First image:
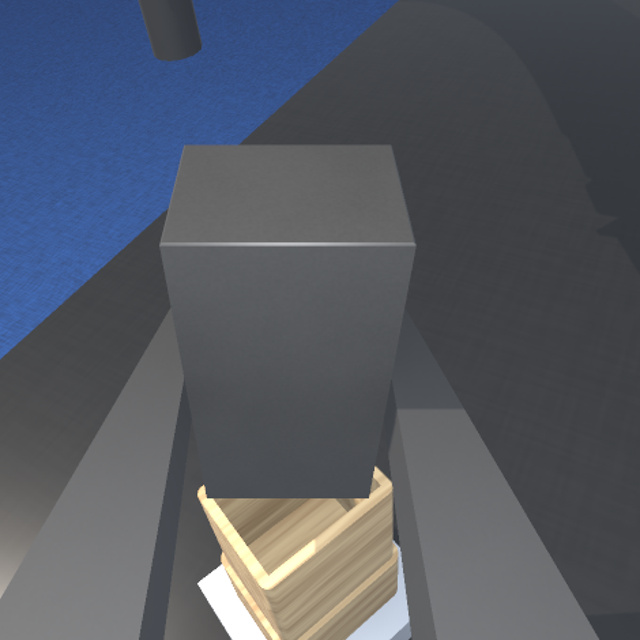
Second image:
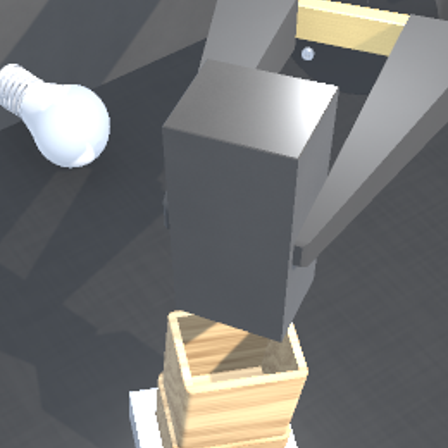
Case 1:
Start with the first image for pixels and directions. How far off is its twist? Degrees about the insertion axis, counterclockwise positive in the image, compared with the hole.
-37
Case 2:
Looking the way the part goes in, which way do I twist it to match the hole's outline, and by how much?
Counterclockwise, 37°
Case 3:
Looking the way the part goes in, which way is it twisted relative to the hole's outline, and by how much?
Clockwise, 37°
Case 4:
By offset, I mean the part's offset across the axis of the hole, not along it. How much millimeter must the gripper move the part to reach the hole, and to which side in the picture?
1 mm to the left
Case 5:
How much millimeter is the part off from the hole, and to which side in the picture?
1 mm to the right
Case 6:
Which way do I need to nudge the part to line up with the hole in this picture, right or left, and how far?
Left, 1 mm
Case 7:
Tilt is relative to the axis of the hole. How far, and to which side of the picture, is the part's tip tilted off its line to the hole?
7° to the left
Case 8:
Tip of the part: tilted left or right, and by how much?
Left by 7°
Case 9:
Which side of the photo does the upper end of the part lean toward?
The right.
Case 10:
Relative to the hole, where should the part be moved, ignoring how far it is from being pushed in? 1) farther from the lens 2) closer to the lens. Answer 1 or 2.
1
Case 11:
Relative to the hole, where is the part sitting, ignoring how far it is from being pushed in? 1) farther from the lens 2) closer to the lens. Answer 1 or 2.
2
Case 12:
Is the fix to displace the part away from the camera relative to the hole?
Yes
